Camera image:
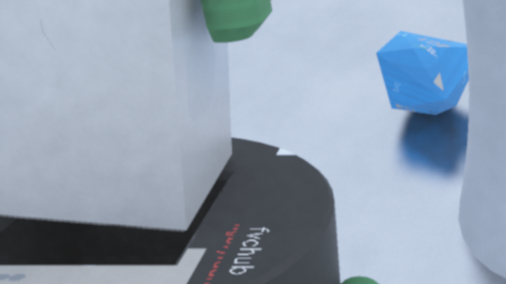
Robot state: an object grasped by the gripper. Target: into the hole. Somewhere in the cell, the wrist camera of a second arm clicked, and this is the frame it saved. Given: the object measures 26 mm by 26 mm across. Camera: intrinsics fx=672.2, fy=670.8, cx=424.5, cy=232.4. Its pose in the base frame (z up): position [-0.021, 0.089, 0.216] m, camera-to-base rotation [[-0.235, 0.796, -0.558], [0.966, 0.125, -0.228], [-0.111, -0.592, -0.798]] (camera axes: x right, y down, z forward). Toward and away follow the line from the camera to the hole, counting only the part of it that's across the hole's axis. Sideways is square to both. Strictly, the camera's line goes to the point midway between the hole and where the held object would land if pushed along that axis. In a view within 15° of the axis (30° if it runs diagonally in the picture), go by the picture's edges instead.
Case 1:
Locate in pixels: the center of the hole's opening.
[107, 212]
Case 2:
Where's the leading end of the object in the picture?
[123, 184]
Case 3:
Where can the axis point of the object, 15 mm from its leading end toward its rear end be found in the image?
[111, 86]
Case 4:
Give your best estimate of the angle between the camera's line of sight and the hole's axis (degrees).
66°
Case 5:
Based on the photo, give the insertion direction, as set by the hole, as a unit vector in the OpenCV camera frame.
[0.00, 0.88, 0.48]
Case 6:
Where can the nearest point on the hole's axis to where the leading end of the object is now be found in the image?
[105, 201]
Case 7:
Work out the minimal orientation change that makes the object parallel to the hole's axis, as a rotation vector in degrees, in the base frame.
[6, 1, 3]
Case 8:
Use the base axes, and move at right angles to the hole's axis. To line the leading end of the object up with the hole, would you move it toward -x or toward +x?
+x
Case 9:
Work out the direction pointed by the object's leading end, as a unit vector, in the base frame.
[0.44, -0.11, -0.89]
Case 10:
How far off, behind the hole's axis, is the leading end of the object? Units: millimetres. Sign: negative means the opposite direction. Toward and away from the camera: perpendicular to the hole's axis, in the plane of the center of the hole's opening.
5
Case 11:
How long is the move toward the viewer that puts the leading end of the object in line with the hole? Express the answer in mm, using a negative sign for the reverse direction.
5
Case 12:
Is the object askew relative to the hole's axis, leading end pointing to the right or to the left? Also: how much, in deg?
left, 5°
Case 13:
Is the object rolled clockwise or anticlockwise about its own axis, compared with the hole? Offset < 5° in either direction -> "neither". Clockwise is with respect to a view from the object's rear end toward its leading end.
neither
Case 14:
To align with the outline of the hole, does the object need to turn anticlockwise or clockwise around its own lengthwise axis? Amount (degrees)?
clockwise, 1°
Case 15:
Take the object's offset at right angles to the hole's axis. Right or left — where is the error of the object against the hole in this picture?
Right
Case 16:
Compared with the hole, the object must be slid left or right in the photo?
Left
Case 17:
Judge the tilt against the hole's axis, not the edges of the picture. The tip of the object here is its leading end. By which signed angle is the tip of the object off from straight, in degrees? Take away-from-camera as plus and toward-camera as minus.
+3°
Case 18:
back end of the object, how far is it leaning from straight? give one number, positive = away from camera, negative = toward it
-3°
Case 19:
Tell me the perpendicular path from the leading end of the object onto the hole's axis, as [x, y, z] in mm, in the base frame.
[5.3, 1.4, 2.5]
